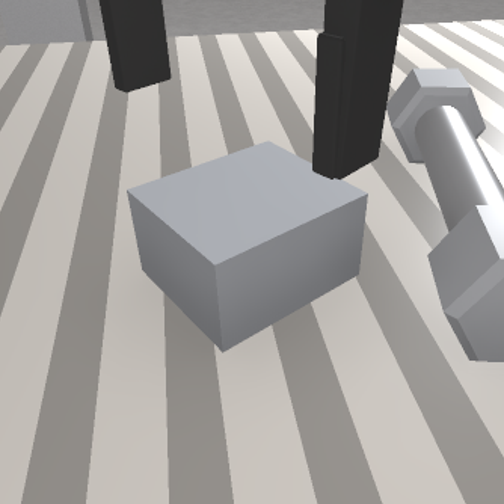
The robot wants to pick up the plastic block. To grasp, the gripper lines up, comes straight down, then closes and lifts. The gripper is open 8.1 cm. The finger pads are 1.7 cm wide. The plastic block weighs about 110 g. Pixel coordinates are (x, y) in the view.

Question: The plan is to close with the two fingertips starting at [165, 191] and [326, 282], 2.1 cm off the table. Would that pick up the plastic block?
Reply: Yes.
